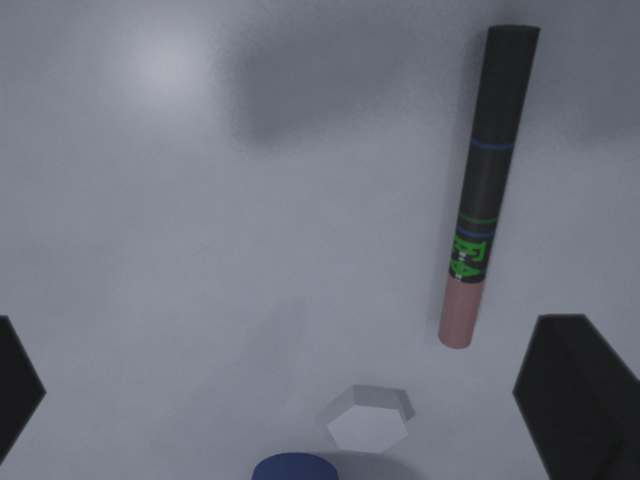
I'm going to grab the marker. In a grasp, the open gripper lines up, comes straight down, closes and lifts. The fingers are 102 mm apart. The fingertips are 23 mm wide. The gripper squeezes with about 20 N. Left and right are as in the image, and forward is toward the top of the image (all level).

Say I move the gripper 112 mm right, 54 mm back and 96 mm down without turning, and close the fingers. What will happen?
It's held firmly, and lifts cleanly.

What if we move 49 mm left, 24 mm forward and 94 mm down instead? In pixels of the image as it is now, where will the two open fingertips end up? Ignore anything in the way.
[16, 108] and [301, 106]

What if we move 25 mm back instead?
[66, 431] and [497, 431]
